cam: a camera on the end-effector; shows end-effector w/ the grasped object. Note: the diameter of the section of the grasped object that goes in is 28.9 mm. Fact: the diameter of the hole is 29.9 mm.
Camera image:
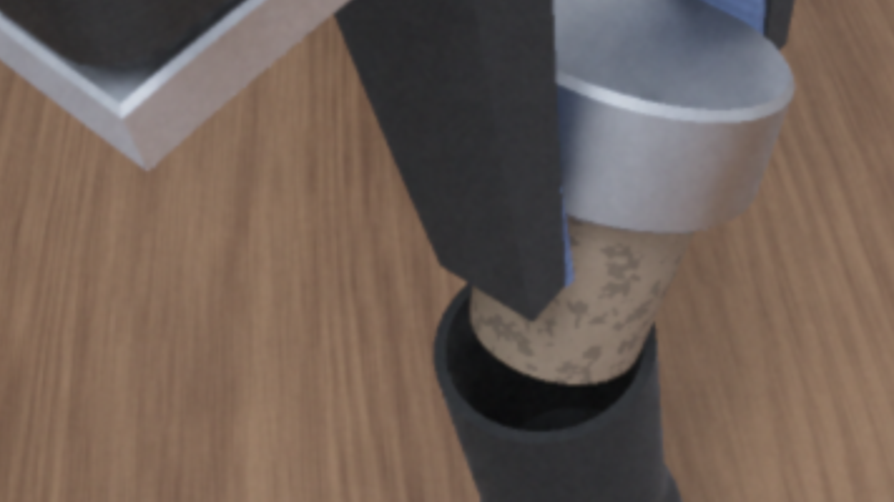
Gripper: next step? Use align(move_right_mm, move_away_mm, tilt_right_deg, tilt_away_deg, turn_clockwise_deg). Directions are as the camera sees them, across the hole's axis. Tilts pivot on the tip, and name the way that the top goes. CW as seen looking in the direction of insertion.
align(-2.1, 2.2, -20, -16, 0)
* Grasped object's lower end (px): (555, 325)
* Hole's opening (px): (544, 343)
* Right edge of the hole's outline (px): (642, 324)
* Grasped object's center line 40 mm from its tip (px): (627, 76)
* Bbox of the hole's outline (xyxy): [445, 262, 644, 431]
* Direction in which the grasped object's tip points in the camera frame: [-0.31, 0.82, 0.48]
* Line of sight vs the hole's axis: 33°
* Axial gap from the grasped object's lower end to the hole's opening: 7.3 mm
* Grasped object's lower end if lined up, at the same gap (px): (538, 315)
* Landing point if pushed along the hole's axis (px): (560, 353)
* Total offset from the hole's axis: 3.1 mm
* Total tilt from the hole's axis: 26°
